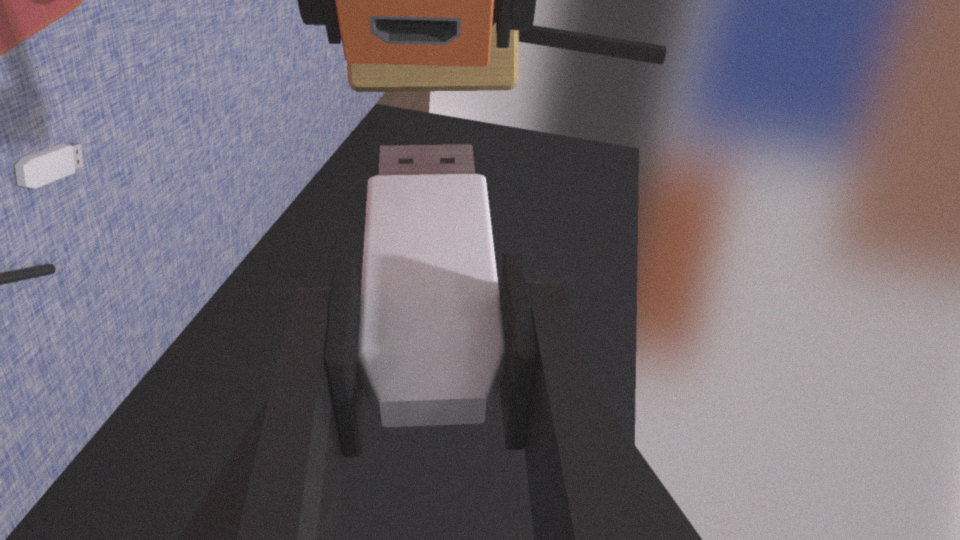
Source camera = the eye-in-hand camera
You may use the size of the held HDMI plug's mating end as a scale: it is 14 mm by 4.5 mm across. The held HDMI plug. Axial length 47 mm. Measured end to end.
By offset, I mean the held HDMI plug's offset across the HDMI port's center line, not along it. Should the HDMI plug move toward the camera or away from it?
away

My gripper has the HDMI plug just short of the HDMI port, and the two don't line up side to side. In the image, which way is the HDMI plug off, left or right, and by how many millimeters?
Right, 2.7 mm

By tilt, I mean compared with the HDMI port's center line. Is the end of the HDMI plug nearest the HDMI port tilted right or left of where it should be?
left

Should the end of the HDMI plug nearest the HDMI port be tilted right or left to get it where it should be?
right

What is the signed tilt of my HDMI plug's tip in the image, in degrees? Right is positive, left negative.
-2°

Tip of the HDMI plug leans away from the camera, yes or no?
Yes

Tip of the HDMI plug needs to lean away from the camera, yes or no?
No

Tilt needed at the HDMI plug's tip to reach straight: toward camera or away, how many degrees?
Toward, 15°
